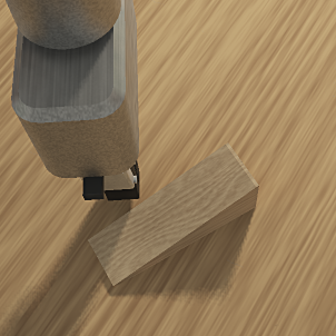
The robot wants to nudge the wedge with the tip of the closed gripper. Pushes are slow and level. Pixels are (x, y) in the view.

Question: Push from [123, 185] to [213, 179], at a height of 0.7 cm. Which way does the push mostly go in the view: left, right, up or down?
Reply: right

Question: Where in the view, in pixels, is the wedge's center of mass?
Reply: [191, 206]

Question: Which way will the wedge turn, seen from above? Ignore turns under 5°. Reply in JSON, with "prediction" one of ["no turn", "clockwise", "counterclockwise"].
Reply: {"prediction": "clockwise"}
